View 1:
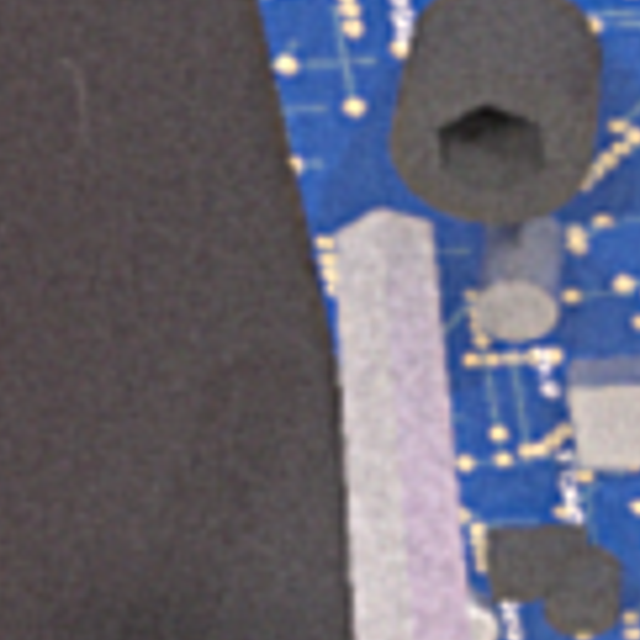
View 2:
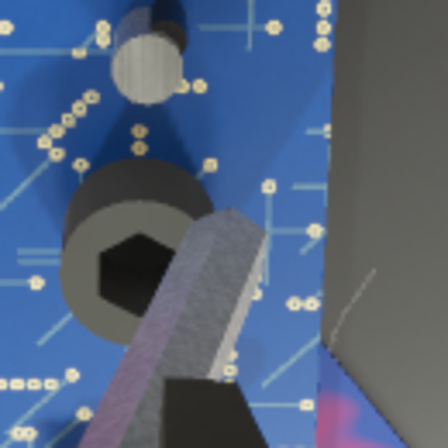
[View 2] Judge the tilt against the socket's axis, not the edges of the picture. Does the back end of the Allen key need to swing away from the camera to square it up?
Yes
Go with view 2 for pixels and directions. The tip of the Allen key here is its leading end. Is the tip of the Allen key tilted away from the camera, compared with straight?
Yes
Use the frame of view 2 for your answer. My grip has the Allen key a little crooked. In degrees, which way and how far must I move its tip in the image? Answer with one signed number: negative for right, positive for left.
10°
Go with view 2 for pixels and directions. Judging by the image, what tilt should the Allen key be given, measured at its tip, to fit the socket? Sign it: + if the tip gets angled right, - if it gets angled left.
-10°
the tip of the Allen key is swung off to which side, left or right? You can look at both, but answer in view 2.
right
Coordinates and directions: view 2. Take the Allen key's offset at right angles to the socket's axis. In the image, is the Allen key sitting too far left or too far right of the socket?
Right
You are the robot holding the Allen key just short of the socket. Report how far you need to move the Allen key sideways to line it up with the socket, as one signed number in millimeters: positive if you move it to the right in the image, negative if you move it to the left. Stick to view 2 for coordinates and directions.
-7.5 mm
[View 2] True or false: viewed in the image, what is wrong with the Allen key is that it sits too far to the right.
True
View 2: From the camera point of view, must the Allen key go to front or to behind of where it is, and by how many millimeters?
To behind, 4.2 mm
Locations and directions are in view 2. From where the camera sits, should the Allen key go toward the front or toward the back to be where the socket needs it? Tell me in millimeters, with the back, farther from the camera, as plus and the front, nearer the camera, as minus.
+4.2 mm
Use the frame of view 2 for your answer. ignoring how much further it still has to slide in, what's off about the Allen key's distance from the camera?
it's too close
